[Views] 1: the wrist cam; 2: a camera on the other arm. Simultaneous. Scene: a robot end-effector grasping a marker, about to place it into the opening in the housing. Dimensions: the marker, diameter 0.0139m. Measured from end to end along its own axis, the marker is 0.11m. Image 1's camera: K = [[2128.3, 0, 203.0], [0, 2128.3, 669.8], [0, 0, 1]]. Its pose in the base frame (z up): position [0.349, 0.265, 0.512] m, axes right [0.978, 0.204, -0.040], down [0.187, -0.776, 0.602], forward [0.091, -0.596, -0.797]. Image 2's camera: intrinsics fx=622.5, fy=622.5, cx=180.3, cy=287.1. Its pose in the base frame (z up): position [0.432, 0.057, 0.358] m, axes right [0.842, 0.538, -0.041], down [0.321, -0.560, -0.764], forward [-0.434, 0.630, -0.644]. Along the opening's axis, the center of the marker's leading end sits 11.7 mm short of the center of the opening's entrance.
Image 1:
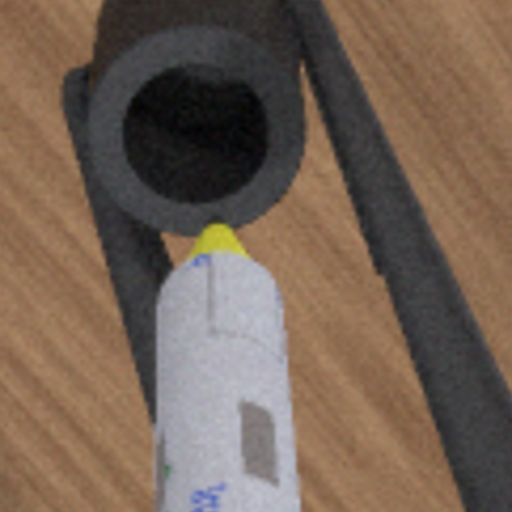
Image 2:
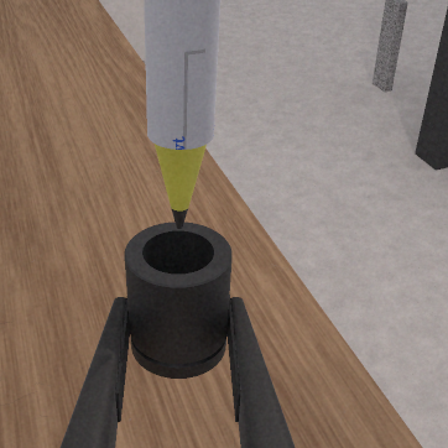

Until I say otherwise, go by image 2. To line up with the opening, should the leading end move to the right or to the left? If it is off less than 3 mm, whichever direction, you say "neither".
neither
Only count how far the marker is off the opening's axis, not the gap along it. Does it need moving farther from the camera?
Yes.
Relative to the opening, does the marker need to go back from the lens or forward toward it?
Back from the lens, 6 mm.
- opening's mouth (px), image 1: (195, 135)
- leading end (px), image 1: (216, 219)
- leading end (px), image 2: (179, 227)
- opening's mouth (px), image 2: (178, 251)
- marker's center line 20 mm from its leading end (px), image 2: (180, 149)
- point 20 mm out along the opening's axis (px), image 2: (178, 182)
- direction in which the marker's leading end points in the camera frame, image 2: [-0.01, 0.76, 0.65]
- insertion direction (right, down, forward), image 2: [0.00, 0.76, 0.65]
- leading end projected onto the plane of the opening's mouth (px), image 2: (179, 266)
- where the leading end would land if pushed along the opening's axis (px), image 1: (216, 179)
